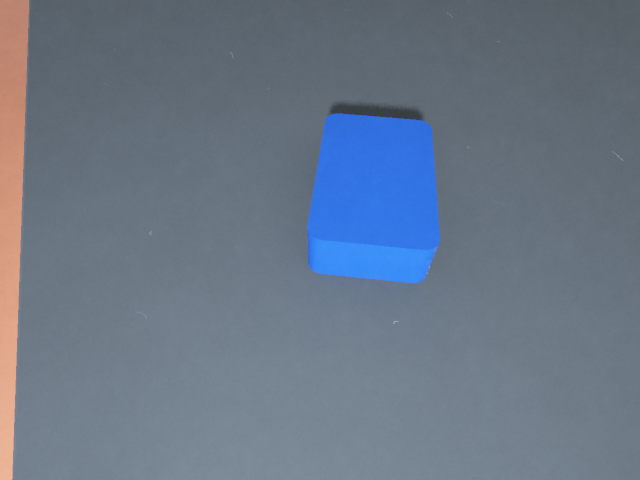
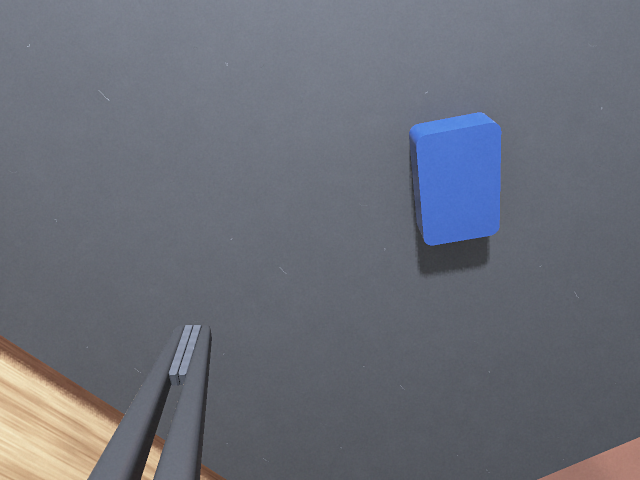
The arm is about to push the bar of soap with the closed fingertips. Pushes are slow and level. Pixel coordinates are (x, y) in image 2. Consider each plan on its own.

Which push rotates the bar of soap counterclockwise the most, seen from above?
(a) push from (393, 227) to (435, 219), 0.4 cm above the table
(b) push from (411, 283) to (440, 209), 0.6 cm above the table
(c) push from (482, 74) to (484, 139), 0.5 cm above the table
(a)

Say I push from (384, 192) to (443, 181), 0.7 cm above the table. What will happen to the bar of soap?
It slides along with almost no turn.

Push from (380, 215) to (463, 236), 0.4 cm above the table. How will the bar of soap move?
It slides, and turns counterclockwise by about 30° (seen from above).

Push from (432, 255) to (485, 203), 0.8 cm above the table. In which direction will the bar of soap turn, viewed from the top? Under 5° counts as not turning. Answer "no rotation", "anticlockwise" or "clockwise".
anticlockwise

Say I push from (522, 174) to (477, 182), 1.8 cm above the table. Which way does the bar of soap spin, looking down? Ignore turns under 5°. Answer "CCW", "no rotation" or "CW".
no rotation

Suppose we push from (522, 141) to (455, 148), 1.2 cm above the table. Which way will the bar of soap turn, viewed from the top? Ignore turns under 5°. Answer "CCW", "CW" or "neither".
CCW
